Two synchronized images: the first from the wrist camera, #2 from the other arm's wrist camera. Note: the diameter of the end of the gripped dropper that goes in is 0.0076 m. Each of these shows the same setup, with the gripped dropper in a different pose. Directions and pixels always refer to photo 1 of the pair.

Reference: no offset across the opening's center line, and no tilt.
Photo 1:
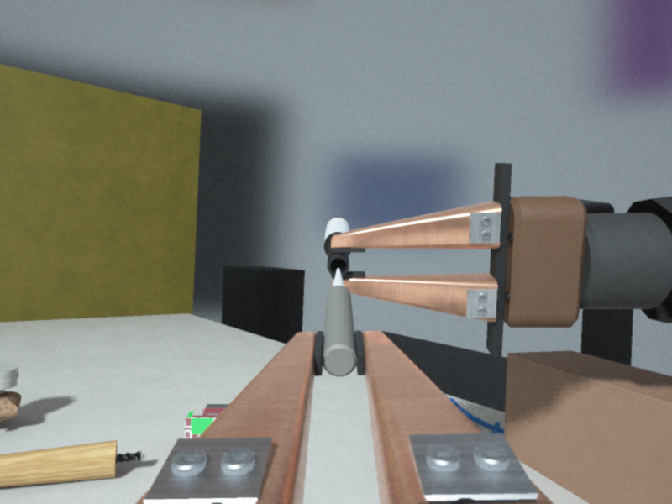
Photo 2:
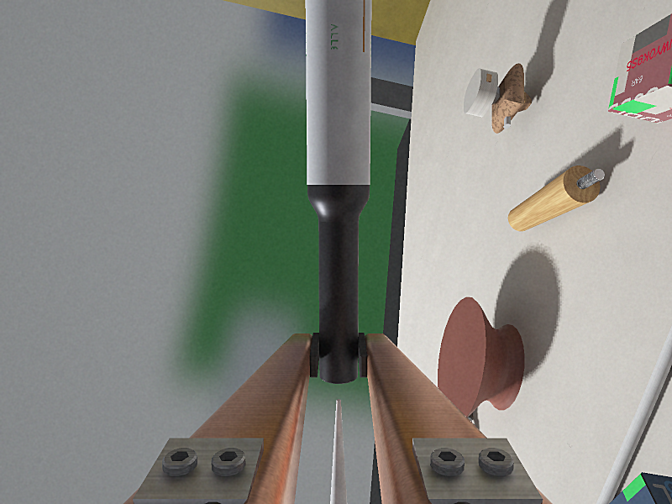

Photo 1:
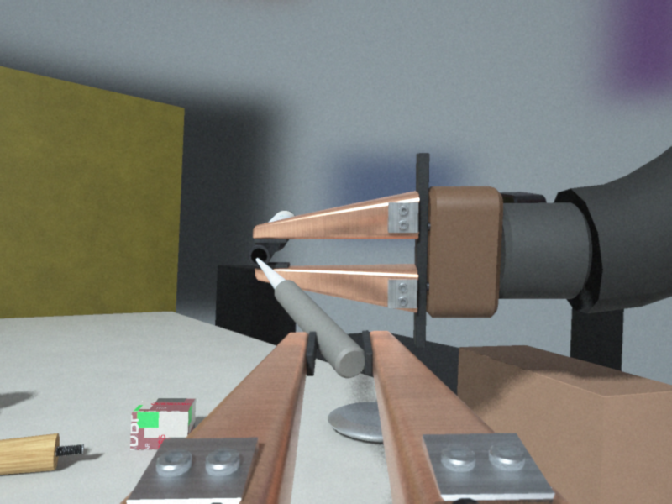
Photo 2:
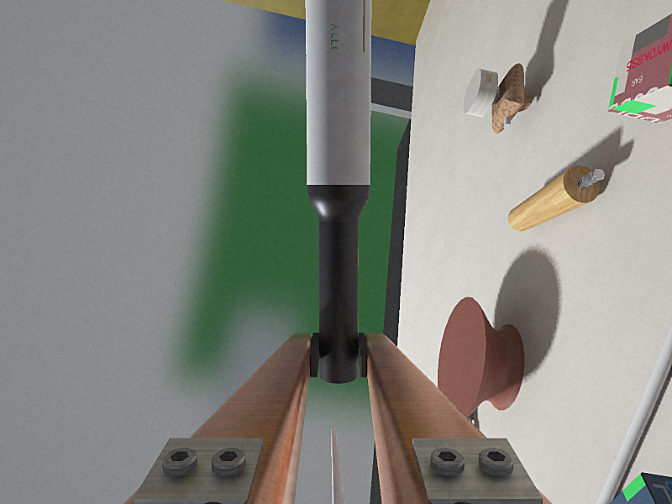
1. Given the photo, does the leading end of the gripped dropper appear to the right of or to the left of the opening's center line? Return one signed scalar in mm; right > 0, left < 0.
2.0

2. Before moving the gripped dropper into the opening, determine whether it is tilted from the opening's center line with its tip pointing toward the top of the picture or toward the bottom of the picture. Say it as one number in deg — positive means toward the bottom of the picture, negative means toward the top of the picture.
-4
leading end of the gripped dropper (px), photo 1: (257, 259)
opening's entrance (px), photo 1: (259, 256)
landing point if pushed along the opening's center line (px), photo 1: (262, 253)
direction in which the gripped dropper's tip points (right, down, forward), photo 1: [-0.39, -0.25, 0.89]
